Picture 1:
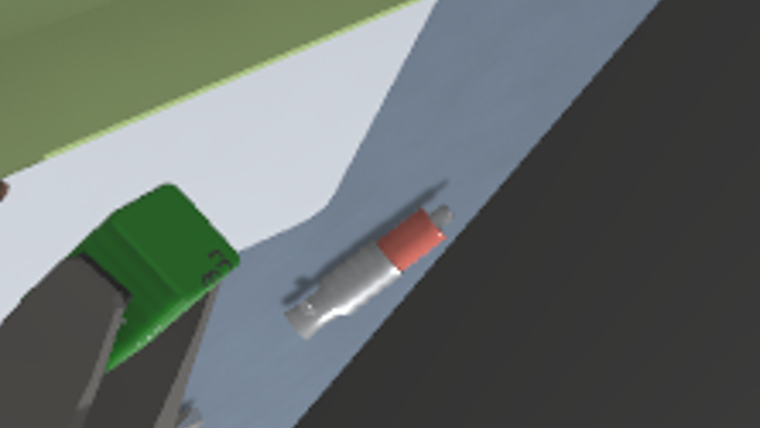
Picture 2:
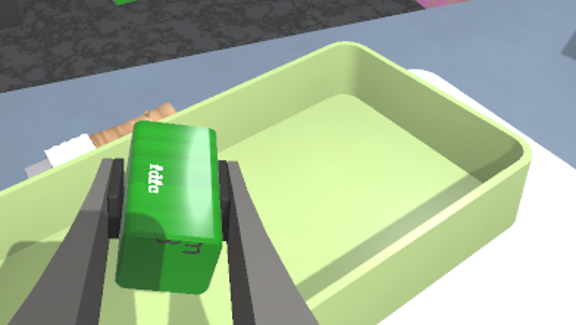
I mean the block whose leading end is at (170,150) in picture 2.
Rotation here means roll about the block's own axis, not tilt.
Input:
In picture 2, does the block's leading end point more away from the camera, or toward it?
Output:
Away
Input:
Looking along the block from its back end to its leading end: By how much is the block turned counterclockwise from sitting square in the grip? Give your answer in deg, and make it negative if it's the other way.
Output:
-8
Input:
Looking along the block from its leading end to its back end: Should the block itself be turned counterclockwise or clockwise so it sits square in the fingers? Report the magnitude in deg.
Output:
8° clockwise
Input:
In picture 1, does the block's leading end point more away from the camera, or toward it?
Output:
Toward
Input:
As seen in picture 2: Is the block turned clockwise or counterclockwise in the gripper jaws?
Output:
Clockwise
